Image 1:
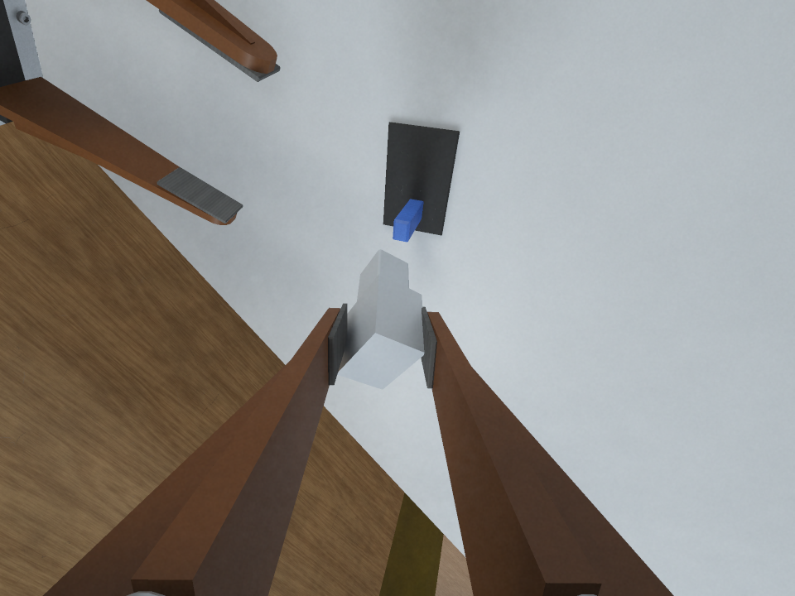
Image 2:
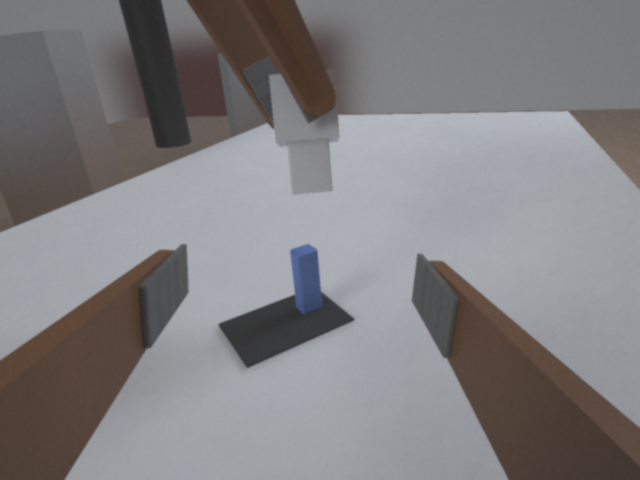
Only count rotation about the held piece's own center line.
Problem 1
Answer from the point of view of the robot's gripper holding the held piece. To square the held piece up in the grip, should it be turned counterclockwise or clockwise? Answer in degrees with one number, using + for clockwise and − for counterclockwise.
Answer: -30
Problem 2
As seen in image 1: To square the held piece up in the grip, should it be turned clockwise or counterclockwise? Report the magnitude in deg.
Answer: Counterclockwise, 30°
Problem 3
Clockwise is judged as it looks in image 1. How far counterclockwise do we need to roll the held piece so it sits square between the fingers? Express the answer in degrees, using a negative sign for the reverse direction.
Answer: 30
